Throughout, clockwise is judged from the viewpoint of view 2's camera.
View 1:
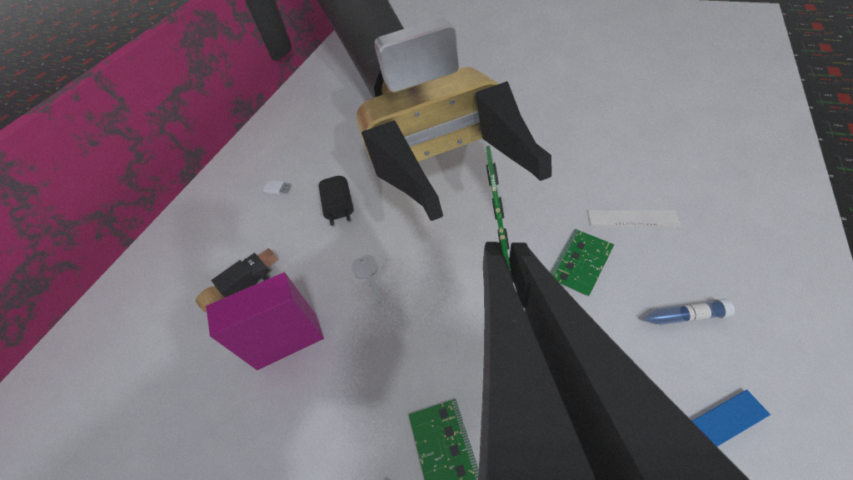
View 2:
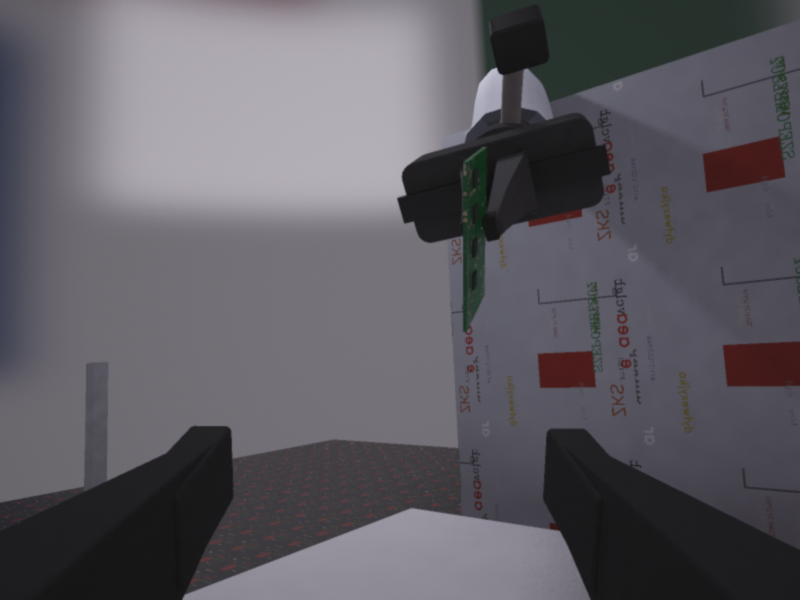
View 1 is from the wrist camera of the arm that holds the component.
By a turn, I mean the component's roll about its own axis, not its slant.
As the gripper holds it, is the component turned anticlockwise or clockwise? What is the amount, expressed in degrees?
Clockwise, 14.5°

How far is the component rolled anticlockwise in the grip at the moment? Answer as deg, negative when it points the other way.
-14.5

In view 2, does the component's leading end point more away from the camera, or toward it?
Toward
